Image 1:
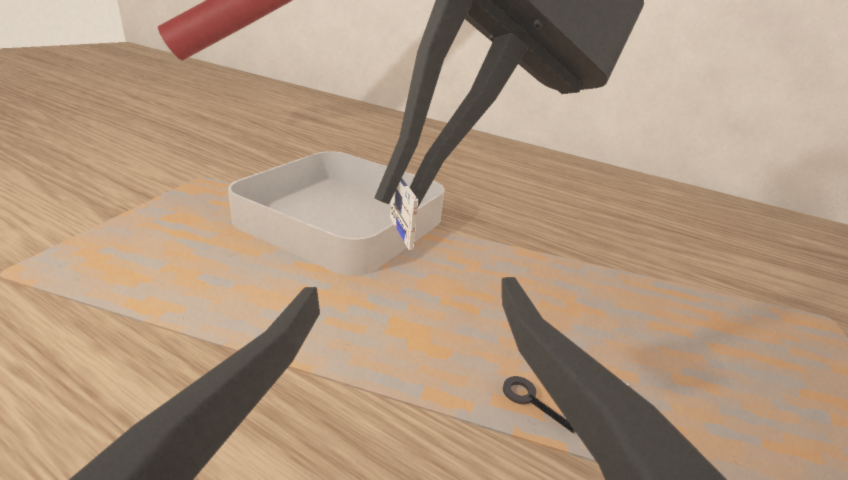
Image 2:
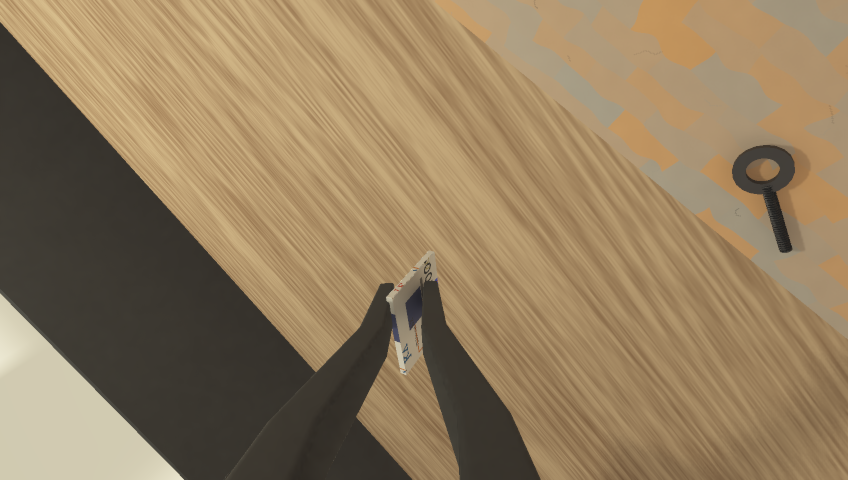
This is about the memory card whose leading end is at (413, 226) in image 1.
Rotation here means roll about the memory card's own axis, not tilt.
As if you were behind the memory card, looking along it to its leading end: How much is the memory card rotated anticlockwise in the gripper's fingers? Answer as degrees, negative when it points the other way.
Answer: -30

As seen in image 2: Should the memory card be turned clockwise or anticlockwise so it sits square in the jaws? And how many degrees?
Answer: Anticlockwise, 30 degrees

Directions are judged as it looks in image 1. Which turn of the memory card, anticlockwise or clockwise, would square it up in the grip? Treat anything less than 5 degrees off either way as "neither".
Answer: Clockwise

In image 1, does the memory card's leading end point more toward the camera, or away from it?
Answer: Toward

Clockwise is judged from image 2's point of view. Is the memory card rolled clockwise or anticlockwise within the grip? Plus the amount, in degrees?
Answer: Clockwise, 30 degrees
